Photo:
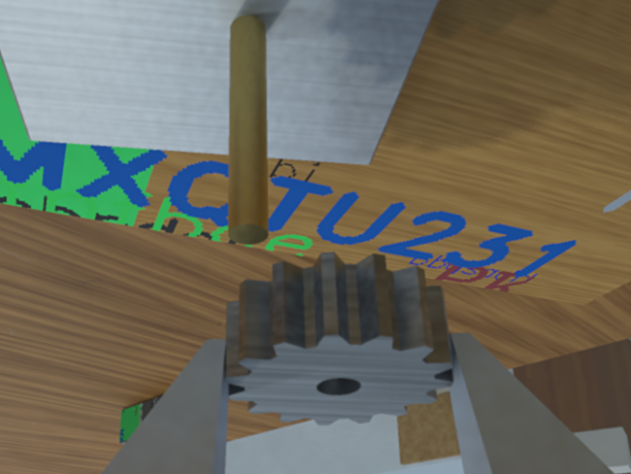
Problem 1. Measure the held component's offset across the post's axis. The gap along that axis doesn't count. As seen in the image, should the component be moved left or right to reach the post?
Left

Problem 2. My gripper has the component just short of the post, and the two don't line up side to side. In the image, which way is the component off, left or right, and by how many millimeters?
Right, 12.8 mm

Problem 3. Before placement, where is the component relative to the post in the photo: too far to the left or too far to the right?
It's too far to the right.

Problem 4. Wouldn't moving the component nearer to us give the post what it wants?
Yes

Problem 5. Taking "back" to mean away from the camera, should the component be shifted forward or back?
forward

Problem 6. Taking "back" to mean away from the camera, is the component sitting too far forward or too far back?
too far back

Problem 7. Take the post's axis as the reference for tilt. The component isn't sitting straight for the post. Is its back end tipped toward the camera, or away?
Toward
